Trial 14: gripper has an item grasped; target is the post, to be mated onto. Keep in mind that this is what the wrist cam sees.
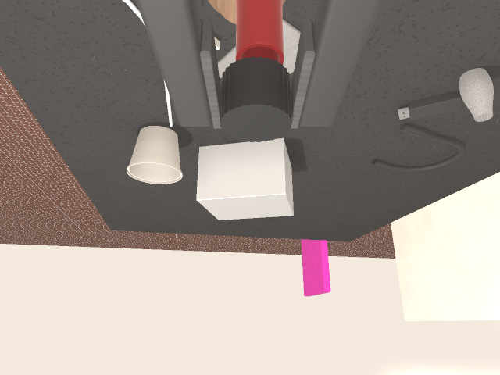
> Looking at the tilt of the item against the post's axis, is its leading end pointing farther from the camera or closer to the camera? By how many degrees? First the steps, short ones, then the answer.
If it were straight, the item would be seen about 52° from end-on
It's seen about 52° from end-on
Its tail end leans 52 - 52 = 0°
Answer: 0°
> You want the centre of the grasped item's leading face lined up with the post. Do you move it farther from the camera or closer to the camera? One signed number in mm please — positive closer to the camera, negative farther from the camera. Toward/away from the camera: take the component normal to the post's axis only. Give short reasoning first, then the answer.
Leading end at [255, 80], post at [259, 61]
Gap along the axis ≈ 9.3 mm
Pushed straight on, it lands at [255, 55]
Its miss has a component of 5.6 px closer to the camera
Scale that way ≈ 2.27 px/mm
Offset = 5.6 / 2.27 = 2.5 mm
Answer: -2.5
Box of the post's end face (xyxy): [235, 43, 284, 76]
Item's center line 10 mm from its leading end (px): [255, 109]
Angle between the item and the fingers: 90°
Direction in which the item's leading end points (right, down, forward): [0.00, -0.94, 0.35]
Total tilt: 0°
